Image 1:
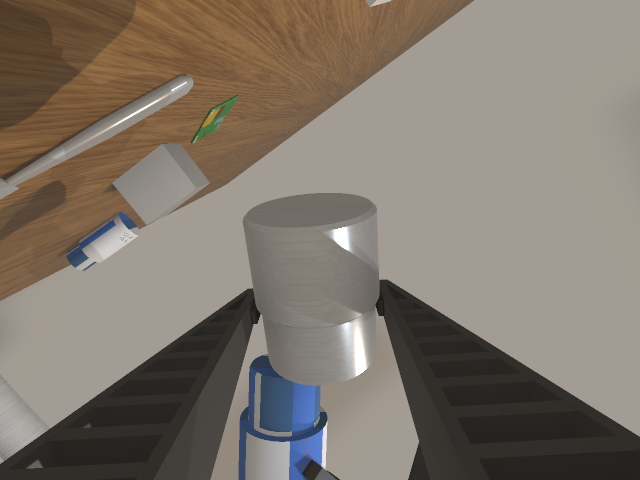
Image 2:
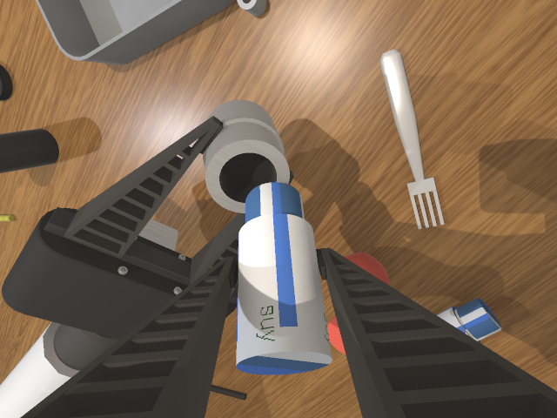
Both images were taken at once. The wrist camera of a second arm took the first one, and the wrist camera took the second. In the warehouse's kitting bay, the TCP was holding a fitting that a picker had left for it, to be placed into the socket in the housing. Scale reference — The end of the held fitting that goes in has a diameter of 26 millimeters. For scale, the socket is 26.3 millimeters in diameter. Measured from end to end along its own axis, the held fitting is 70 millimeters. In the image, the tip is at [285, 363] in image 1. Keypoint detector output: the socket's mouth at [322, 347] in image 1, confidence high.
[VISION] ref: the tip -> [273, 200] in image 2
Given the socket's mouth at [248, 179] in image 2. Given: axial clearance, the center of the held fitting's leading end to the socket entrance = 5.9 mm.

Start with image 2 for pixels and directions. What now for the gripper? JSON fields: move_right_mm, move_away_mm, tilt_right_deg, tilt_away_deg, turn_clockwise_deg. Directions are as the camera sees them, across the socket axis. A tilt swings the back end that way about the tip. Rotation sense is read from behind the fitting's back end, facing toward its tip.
{"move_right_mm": -8.9, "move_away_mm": -10.6, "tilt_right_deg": 9, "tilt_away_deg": -16, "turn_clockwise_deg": 0}

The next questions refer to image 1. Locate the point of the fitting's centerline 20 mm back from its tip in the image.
[284, 417]

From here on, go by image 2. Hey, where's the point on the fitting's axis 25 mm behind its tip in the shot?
[276, 246]

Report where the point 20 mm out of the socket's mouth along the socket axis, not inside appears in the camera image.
[253, 203]

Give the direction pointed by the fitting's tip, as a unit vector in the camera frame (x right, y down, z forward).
[-0.06, -0.79, 0.61]

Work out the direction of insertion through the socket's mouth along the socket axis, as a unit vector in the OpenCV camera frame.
[-0.17, -0.57, 0.80]

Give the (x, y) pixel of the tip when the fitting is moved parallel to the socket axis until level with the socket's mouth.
[271, 193]

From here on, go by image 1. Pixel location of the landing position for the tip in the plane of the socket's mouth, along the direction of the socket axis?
[283, 350]
